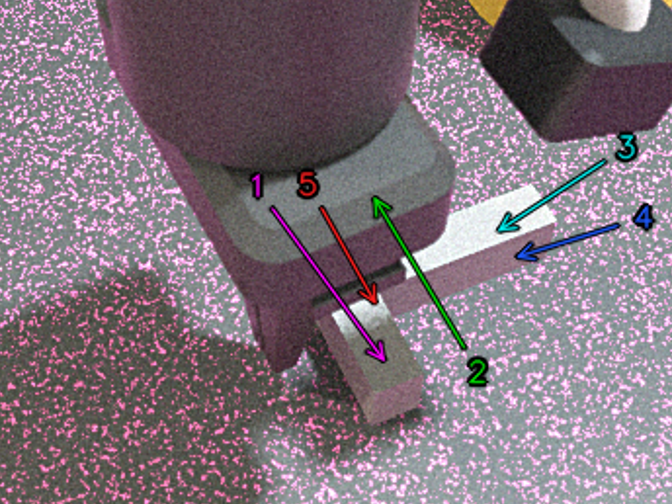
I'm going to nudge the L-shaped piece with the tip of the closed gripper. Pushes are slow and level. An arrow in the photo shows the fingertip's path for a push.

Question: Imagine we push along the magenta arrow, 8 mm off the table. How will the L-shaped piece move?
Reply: It slides, and turns counterclockwise by about 45° (seen from above).
